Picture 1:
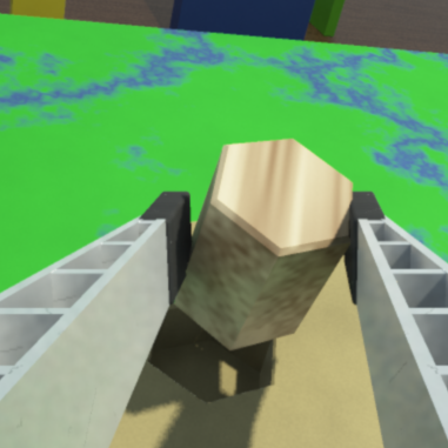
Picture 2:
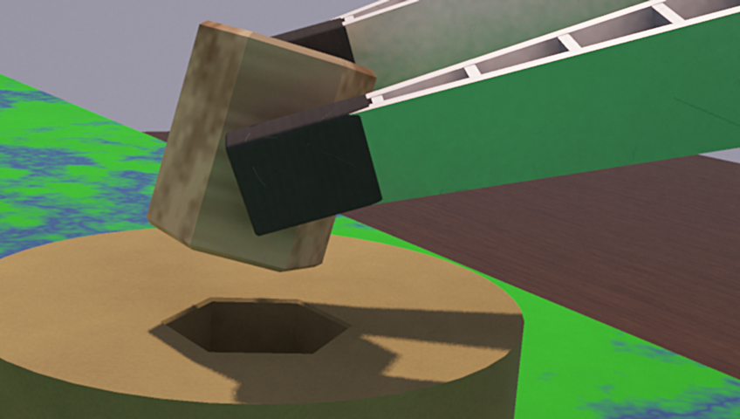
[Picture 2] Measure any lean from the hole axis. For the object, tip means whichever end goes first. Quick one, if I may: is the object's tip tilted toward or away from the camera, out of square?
Toward
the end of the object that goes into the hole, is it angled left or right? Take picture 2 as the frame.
left
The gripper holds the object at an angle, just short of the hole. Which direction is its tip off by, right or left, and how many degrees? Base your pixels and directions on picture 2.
Left, 13 degrees
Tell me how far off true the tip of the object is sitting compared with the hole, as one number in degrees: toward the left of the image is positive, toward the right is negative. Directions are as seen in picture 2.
13°
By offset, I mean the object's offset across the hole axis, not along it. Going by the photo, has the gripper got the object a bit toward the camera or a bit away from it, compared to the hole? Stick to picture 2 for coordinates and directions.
A bit away from the camera, 3 mm.
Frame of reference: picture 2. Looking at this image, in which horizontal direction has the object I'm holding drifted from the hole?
To the left.
